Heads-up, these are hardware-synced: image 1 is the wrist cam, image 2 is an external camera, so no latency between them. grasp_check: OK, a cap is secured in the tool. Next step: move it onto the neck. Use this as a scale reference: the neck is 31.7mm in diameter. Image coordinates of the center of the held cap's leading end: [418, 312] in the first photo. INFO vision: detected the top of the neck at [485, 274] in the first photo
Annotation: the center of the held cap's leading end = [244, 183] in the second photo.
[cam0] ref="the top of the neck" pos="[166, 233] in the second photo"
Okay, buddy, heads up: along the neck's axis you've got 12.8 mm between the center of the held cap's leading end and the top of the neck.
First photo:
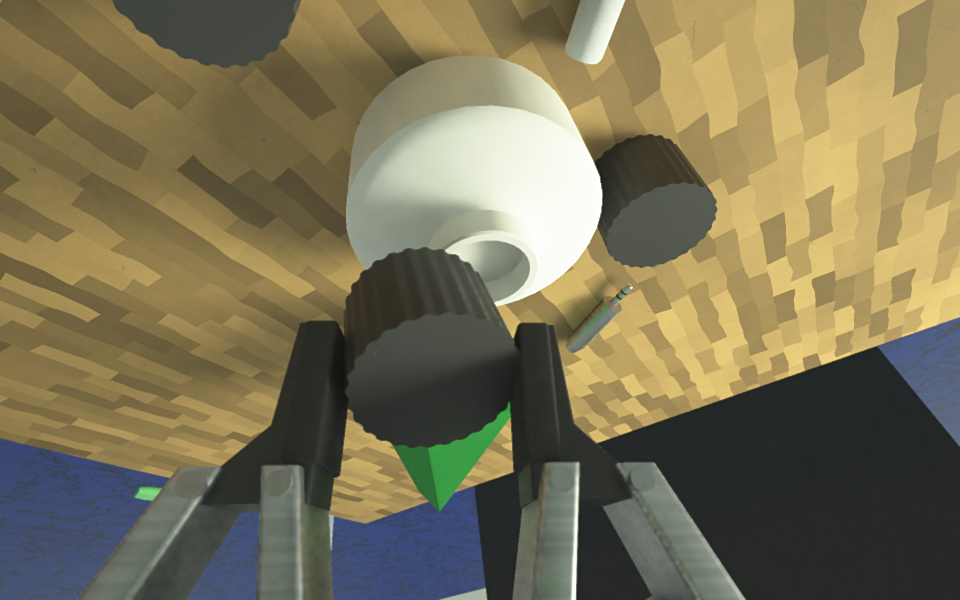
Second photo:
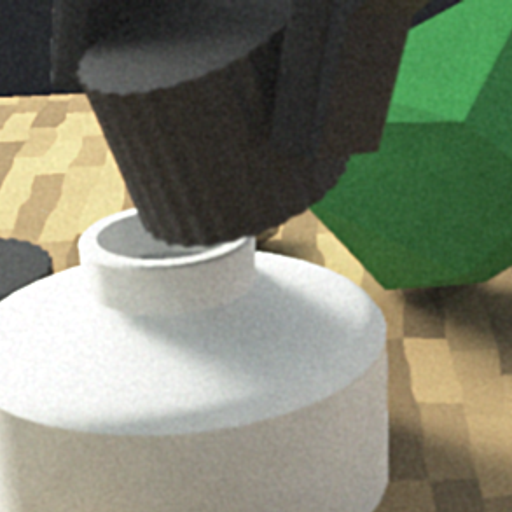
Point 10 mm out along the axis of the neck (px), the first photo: [489, 301]
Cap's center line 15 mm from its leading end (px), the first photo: [427, 347]
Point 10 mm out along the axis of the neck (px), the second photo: [162, 180]
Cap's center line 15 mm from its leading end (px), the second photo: [215, 106]
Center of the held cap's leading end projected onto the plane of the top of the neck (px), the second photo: [248, 253]
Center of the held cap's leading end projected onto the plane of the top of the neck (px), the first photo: [416, 276]
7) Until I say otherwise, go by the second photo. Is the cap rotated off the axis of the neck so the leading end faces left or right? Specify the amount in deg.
16° right
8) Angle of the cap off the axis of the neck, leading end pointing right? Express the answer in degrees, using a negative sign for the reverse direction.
16
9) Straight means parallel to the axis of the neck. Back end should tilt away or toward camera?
away
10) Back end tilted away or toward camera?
toward
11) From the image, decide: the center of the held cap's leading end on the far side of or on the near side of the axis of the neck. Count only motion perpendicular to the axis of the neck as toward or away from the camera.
Near side
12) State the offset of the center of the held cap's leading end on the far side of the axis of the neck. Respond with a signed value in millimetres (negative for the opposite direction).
-13.0
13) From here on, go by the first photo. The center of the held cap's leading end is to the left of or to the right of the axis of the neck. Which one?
Left
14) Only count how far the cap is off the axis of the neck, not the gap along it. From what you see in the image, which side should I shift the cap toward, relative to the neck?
The right
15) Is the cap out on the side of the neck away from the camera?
No
